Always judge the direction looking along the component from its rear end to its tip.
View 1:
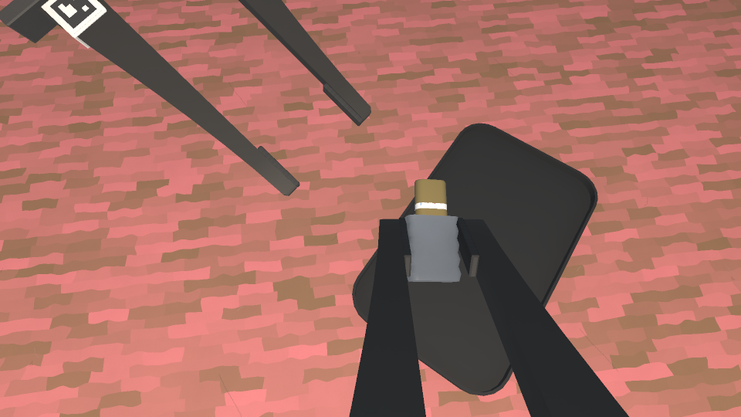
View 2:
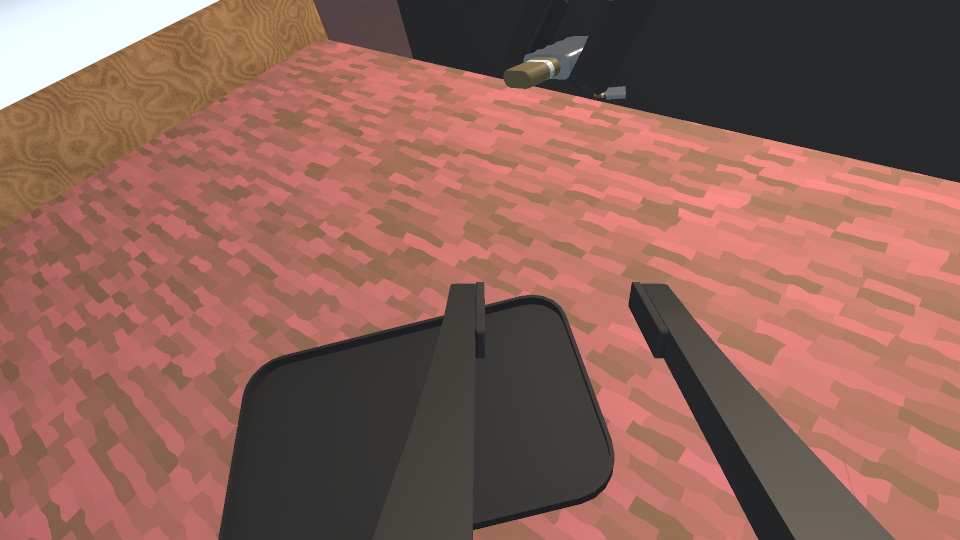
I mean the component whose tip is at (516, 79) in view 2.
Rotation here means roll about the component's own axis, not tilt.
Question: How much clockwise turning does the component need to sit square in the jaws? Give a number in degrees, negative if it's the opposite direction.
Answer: -11
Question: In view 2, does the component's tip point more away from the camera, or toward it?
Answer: Toward
